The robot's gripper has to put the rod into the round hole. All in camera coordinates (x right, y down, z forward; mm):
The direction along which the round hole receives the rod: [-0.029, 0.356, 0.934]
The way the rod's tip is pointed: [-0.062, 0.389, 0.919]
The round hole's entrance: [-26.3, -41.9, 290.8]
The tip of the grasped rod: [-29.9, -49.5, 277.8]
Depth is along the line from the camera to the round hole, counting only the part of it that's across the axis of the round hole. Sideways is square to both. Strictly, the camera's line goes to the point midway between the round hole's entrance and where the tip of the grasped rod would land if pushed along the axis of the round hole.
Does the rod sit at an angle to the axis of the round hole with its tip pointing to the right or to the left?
Left
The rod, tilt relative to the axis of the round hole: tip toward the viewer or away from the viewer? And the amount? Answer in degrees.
Toward, 2 degrees
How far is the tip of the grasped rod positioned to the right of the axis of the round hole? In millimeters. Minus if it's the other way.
-3.6
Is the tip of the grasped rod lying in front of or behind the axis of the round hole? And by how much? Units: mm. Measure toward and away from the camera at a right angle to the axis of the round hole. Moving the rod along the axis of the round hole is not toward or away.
Behind, 3.0 mm
